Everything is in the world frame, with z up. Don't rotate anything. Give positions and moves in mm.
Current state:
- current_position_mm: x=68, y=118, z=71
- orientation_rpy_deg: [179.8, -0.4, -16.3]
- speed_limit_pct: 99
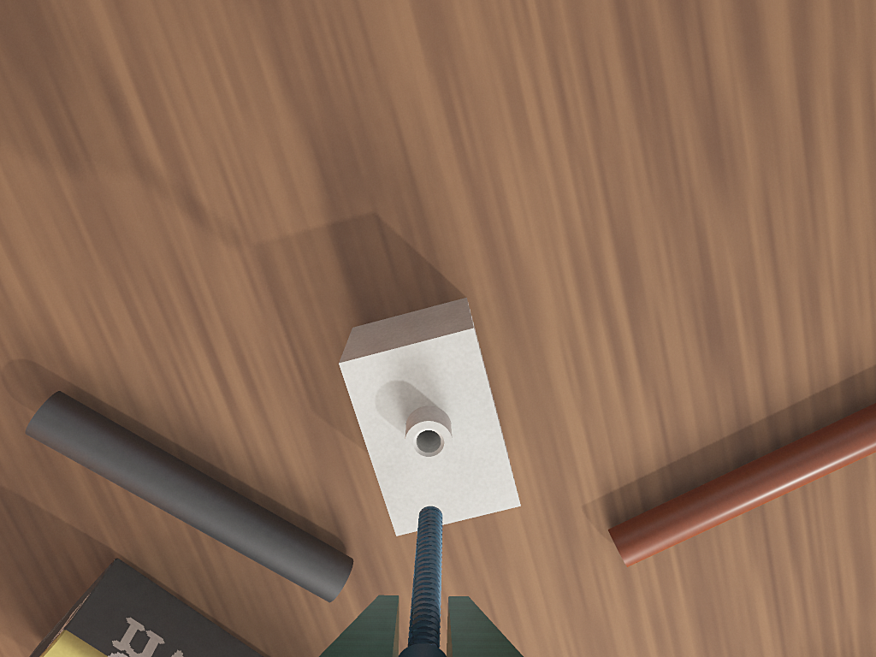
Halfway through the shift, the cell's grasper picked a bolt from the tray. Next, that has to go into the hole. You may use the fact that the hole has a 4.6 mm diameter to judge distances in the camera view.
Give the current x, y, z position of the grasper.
x=68, y=118, z=71
